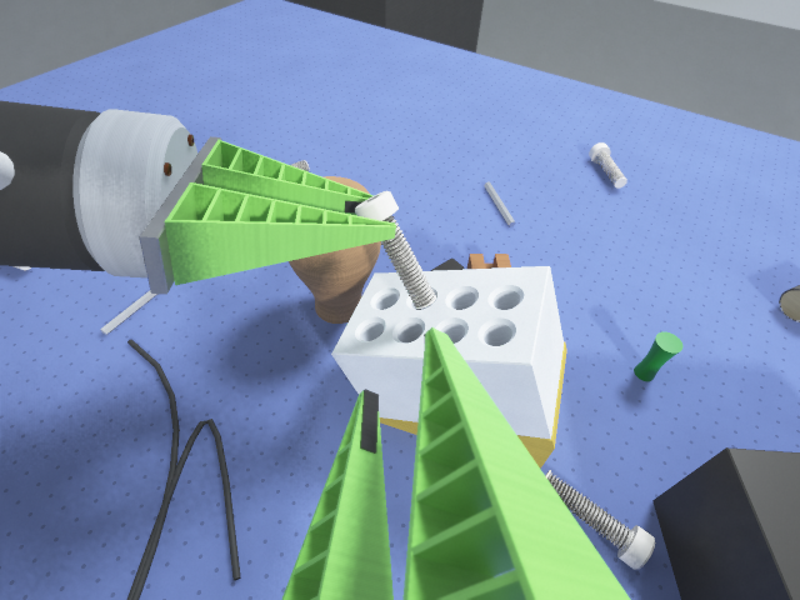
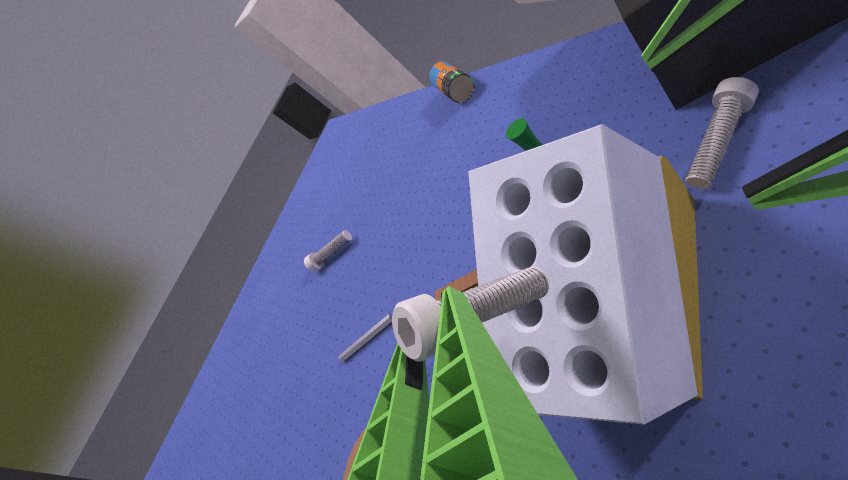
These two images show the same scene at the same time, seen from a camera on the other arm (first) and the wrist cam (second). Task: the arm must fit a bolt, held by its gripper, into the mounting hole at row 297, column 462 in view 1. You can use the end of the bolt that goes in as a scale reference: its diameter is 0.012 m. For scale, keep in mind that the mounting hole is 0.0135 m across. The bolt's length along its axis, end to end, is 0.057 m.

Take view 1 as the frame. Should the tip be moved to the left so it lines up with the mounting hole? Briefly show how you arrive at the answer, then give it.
Tip at x=426, y=302, mounting hole at x=462, y=297
Gap along the axis ≈ 9.4 mm
Pushed straight in, it lands at x=431, y=315
Its miss has a component of 34.7 px to the left
Scale that way ≈ 1.97 px/mm
Offset = 34.7 / 1.97 = 17.6 mm
=> no

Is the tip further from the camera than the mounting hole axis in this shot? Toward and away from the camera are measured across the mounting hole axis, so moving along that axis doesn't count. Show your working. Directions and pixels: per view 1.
View 1: tip at x=426, y=302, mounting hole at x=462, y=297
View 2: tip at x=537, y=281, mounting hole at x=518, y=253
Let g be the gap along the axis, d the offset away from view 1's camera, and s the offset to the right in view 1
s ≈ -17.6 mm
In view 1 it looks 3.6 mm out along the axis: 0.75 g + 0.66 d + 0.03 s = 3.6
In view 2 it looks 9.6 mm across the axis (down is positive): 0.69 d - 0.72 s = 9.6
Solving: g = 9.4 mm, d = -4.5 mm
=> no

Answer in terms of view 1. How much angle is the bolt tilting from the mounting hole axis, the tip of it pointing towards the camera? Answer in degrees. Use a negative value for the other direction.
20
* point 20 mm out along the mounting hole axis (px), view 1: x=451, y=268
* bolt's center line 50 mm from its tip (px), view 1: x=378, y=212
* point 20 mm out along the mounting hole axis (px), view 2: x=488, y=250
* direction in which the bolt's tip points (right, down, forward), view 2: [0.81, -0.22, 0.54]
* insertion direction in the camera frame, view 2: [0.69, 0.07, 0.72]
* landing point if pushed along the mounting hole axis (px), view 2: x=550, y=282
